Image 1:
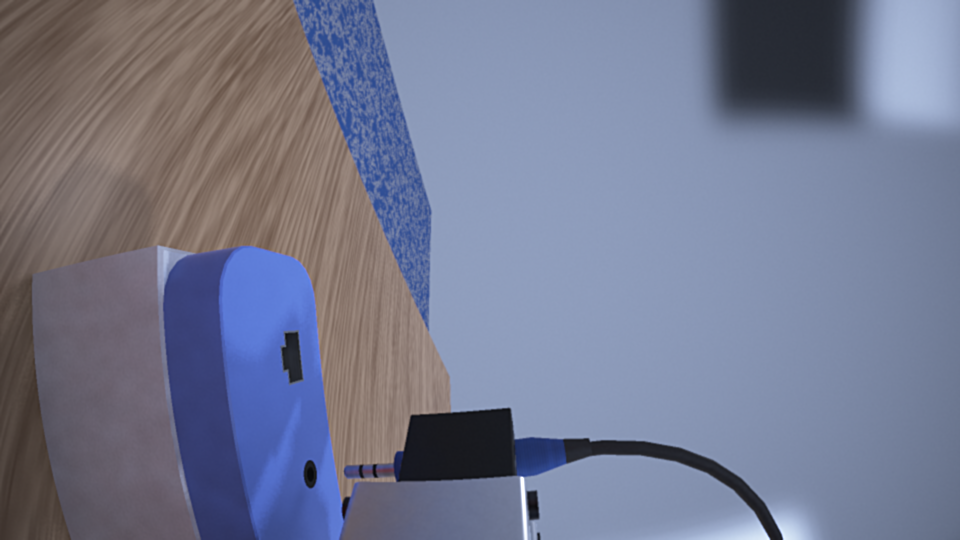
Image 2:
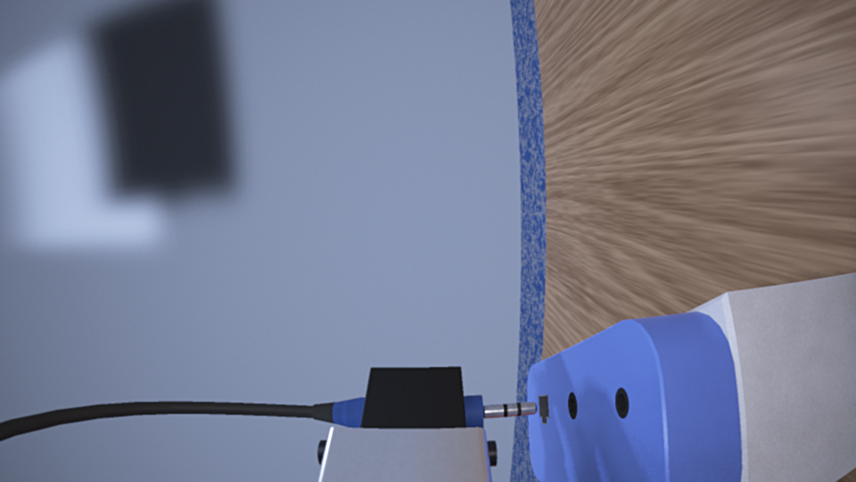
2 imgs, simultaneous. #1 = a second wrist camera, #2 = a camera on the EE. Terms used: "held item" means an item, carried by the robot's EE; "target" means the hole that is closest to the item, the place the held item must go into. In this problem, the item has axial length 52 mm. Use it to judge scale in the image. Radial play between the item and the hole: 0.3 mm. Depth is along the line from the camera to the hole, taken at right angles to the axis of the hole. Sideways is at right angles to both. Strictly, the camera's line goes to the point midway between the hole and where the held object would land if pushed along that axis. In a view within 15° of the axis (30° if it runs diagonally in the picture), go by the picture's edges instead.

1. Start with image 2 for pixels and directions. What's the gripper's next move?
Tilt the item's back end 3° closer to the camera, pivoting on its leading end. Shift the item 0.5 mm down in the image and 0.8 mm closer to the camera. Then guide it straight in.
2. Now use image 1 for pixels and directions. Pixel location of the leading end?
(345, 471)
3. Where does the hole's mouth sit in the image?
(310, 474)
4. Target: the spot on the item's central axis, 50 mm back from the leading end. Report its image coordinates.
(553, 453)
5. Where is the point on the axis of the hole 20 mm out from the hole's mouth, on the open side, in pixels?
(385, 475)
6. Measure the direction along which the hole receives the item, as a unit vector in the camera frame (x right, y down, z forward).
[-0.99, 0.11, 0.06]
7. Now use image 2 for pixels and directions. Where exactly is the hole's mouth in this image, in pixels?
(572, 405)
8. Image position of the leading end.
(536, 407)
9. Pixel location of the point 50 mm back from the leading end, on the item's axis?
(344, 413)
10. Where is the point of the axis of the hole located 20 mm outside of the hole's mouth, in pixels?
(497, 412)
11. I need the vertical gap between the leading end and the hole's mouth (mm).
9.7 mm
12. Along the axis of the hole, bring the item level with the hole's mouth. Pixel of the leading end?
(571, 403)
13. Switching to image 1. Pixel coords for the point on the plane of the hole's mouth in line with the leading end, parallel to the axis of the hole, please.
(310, 470)
